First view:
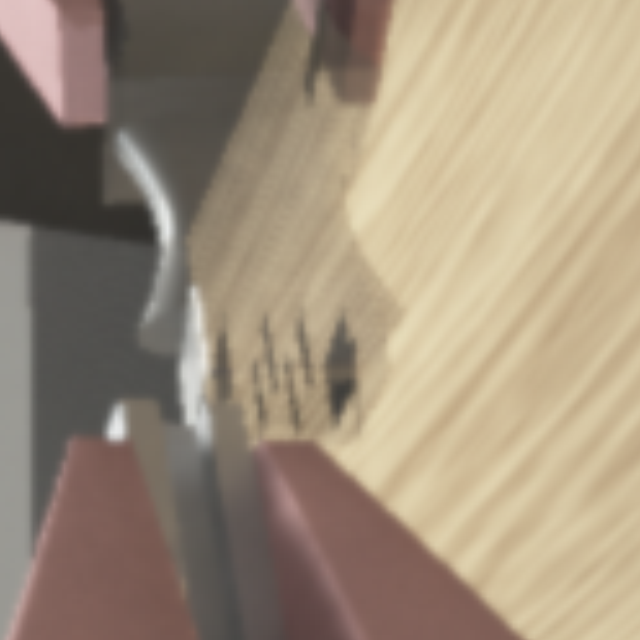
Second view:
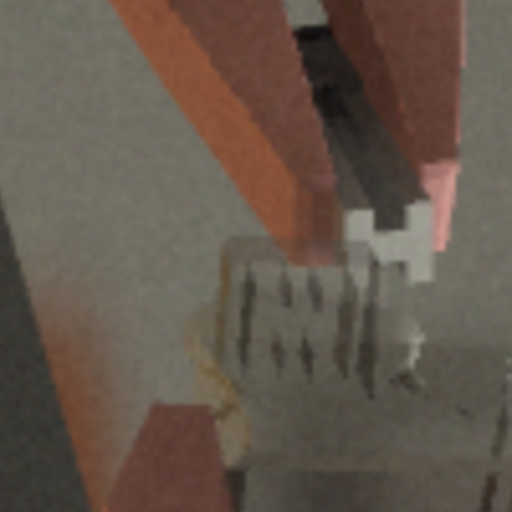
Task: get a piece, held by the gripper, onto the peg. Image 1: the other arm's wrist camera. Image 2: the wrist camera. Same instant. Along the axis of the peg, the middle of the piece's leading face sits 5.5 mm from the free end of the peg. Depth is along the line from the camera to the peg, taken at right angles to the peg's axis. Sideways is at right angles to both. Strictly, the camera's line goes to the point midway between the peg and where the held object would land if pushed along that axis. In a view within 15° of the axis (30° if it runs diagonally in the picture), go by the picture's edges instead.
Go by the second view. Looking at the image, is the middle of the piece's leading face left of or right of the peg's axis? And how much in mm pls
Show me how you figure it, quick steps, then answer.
Leading end at (291, 308), peg at (390, 247)
Gap along the axis ≈ 5.5 mm
Pushed straight on, it lands at (283, 286)
Its miss has a component of 113.8 px left
Scale that way ≈ 7.96 px/mm
Offset = 113.8 / 7.96 = 14.3 mm
Answer: 14.3 mm left
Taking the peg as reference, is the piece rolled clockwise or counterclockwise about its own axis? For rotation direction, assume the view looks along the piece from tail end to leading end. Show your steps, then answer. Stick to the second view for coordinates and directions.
Across its leading end, its midline runs from (216, 305) to (363, 310)
Matched to the peg, that would run from (216, 317) to (364, 298)
So it's rolled about 10° clockwise
Answer: Clockwise
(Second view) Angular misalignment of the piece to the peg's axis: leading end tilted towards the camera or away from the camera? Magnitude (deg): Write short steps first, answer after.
If it were straight, the piece would be seen about 32° from end-on
It's seen about 24° from end-on
Its tail end leans 32 - 24 = 8° towards the camera, so its leading end points away from the camera
Answer: 8° away
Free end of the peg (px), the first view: (167, 436)
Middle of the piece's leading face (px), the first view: (287, 412)
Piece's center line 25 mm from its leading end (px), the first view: (251, 207)
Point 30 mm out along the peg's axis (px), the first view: (127, 201)
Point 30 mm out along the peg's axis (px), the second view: (457, 379)
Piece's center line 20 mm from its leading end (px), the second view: (319, 379)
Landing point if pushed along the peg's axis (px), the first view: (297, 459)
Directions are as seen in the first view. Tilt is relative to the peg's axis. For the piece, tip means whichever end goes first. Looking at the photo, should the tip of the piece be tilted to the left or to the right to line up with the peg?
To the right.
